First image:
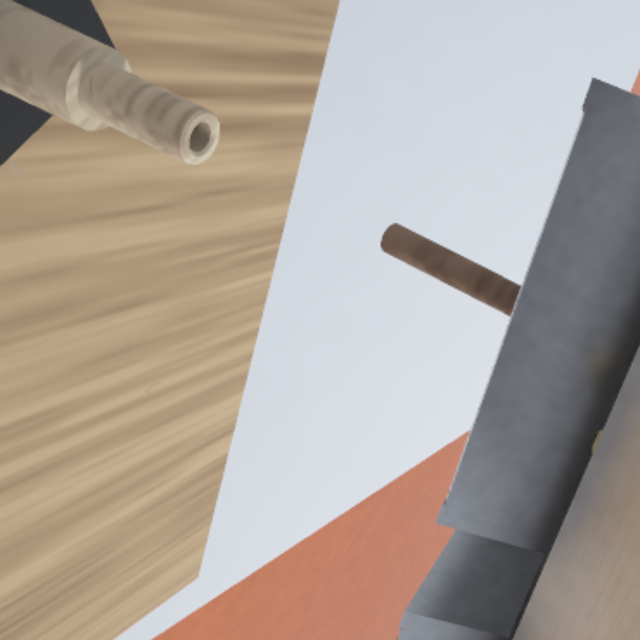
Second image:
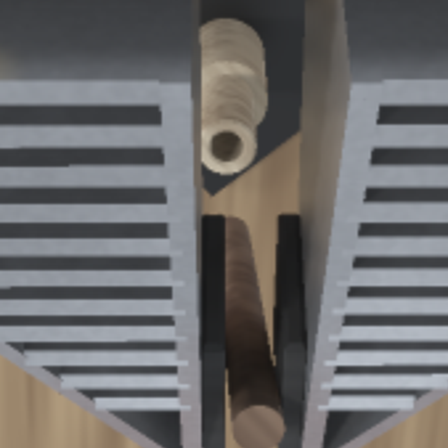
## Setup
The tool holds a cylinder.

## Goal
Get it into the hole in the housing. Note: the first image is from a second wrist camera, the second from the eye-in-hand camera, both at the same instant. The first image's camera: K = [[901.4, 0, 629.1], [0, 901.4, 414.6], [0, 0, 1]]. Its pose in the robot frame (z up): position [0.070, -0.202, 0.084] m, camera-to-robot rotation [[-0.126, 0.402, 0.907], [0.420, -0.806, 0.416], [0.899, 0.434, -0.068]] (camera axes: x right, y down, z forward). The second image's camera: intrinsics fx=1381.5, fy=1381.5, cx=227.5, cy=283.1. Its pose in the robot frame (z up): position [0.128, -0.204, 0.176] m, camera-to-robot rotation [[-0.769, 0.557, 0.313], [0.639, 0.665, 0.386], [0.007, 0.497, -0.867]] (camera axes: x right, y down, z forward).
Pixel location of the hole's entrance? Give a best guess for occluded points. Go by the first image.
(202, 138)
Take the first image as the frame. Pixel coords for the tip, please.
(391, 237)
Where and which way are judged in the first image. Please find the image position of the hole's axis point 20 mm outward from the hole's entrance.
(327, 198)
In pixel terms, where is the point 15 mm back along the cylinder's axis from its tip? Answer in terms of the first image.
(483, 284)
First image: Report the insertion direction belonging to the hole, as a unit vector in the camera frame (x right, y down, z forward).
[-0.90, -0.43, 0.07]
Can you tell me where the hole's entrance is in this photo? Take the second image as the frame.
(226, 147)
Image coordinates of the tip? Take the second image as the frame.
(230, 233)
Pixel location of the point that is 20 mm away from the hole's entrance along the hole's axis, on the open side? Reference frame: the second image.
(227, 215)
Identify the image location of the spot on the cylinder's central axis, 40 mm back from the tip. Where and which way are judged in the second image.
(251, 383)
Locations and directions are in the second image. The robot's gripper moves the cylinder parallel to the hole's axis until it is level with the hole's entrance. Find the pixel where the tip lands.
(228, 122)
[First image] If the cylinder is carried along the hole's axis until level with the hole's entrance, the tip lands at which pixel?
(184, 139)
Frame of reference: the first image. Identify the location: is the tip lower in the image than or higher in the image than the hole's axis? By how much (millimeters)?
Lower, 1 mm
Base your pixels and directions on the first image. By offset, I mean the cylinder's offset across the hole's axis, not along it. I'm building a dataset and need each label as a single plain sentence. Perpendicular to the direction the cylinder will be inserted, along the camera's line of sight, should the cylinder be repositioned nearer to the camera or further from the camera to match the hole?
It should be repositioned further from the camera.
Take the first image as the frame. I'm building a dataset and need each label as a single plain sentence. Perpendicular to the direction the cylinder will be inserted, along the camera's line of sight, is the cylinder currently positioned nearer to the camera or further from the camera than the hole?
It is positioned nearer to the camera.
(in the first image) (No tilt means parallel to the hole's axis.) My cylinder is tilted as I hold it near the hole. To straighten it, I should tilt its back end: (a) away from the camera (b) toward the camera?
a
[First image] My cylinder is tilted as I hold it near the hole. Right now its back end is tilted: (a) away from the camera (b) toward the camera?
b
